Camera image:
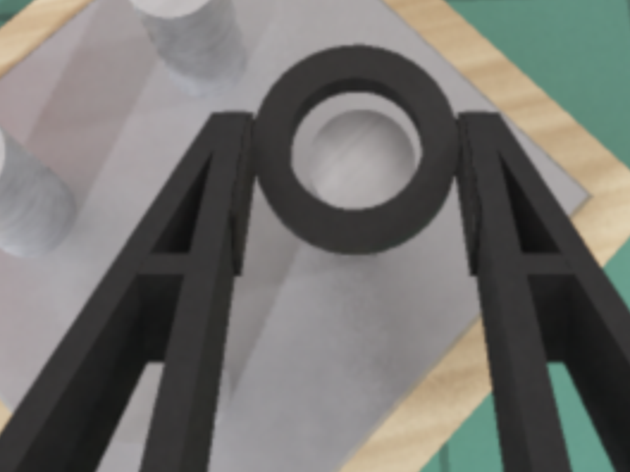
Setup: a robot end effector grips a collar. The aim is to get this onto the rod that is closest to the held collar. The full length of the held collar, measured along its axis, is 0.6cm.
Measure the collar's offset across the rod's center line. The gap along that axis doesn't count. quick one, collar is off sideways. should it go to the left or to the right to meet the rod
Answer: to the right
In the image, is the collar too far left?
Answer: Yes
